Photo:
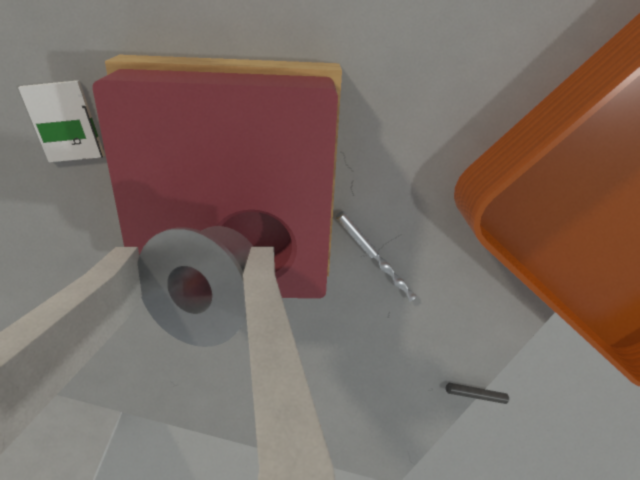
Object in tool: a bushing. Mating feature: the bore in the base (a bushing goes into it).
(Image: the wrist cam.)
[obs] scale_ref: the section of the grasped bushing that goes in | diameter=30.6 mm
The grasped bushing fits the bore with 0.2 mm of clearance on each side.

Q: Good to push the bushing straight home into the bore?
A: No. Swing the bushing's back end 23° to the right and 5° away from the viewer, pivoting on its leading end. Move the bushing 9.4 mm to the right and 0.7 mm away from the viewer. Then push it straight in.

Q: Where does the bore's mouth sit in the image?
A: [253, 248]

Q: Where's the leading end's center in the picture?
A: [224, 266]

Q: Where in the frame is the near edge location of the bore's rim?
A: [261, 215]

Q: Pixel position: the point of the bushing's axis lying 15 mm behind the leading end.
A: [201, 281]

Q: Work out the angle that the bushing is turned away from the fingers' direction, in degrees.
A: 20

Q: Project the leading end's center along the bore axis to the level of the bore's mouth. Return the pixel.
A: [230, 241]

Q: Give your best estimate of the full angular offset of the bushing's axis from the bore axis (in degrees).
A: 24
